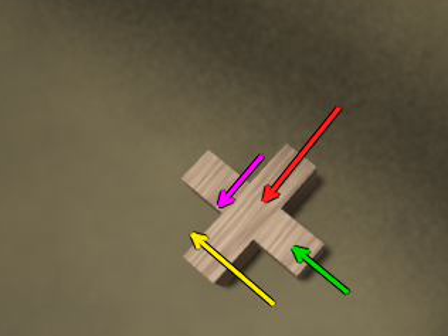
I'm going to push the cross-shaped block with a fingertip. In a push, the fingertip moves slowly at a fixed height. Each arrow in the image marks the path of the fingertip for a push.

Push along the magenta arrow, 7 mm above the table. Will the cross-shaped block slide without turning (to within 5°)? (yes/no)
no
